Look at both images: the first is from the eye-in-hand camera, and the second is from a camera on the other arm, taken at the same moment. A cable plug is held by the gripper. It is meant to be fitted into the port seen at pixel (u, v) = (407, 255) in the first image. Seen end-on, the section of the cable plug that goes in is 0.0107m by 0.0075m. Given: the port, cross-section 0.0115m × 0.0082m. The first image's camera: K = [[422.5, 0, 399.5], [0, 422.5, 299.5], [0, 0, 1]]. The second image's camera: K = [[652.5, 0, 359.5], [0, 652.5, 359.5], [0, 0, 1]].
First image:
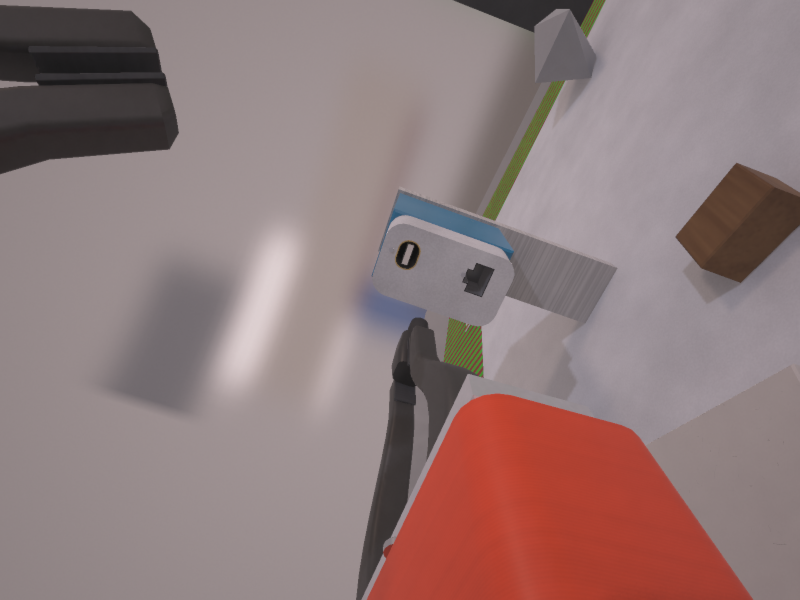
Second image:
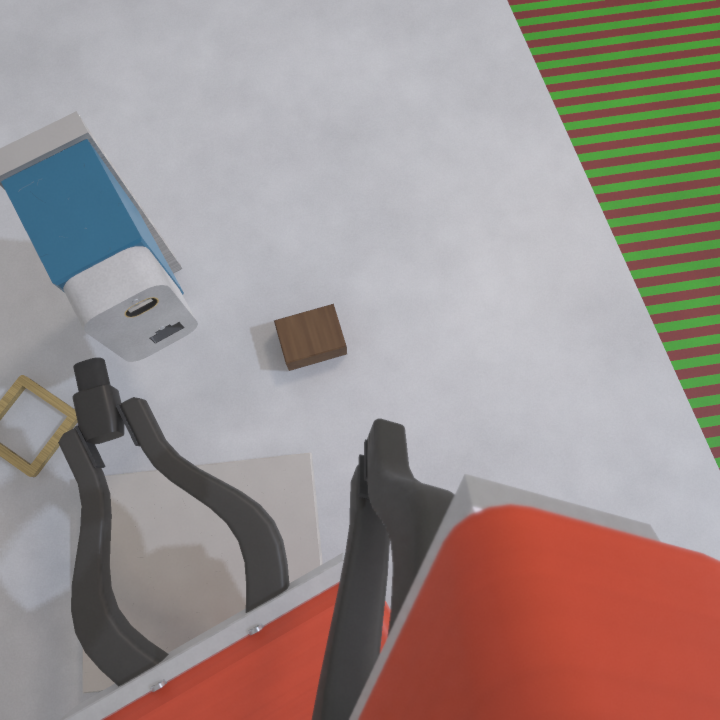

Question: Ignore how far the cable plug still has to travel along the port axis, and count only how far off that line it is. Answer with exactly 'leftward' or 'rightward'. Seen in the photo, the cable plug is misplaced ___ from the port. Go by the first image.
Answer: rightward
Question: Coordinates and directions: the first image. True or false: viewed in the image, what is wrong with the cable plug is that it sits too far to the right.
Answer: True
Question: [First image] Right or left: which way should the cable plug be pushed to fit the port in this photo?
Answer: It should be pushed to the left.
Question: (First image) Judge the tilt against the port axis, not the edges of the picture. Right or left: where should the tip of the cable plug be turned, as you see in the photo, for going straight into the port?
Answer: left
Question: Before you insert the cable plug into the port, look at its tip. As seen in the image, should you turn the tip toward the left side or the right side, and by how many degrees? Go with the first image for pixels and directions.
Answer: The left side, 5 degrees
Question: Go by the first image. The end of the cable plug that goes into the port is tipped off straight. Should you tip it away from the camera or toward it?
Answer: away
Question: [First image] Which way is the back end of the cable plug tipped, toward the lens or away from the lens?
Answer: Away from the lens
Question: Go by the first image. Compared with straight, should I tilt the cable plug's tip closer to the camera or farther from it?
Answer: Farther from the camera.
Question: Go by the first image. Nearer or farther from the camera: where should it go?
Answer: nearer
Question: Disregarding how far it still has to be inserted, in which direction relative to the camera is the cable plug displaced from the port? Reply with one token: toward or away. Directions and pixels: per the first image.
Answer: away
